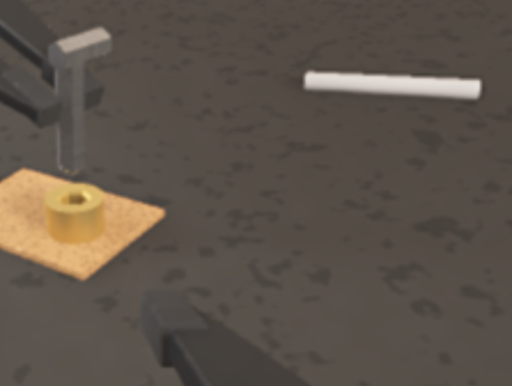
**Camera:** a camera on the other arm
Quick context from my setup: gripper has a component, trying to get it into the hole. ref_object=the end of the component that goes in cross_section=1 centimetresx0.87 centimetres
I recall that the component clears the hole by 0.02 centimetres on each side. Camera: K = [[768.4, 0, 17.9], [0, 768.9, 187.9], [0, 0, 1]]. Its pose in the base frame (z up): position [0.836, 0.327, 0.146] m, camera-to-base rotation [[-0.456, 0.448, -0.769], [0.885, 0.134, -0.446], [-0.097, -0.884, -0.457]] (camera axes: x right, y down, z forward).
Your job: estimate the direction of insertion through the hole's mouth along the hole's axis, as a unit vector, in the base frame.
[0.00, 0.00, -1.00]
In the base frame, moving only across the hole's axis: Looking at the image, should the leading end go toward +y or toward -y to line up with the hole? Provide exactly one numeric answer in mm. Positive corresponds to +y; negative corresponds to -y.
0.9
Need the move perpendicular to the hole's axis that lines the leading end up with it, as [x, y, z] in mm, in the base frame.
[1.5, 0.9, 0.0]
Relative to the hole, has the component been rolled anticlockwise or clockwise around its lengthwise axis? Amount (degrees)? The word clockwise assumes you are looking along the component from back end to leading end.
Can't tell exactly from this view: somewhere between 25° clockwise and 12° anticlockwise. I'd look again from closer, or from another side.
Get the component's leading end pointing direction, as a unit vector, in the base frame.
[-0.01, -0.06, -1.00]
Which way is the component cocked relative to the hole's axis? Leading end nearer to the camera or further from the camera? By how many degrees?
2° further
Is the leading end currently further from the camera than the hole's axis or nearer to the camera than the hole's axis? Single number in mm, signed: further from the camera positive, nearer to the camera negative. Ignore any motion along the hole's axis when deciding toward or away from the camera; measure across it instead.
1.8
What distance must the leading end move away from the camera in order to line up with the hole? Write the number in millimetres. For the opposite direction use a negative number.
-1.8
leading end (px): [71, 167]
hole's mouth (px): [73, 197]
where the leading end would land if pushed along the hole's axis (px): [73, 195]
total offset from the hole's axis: 1.8 mm
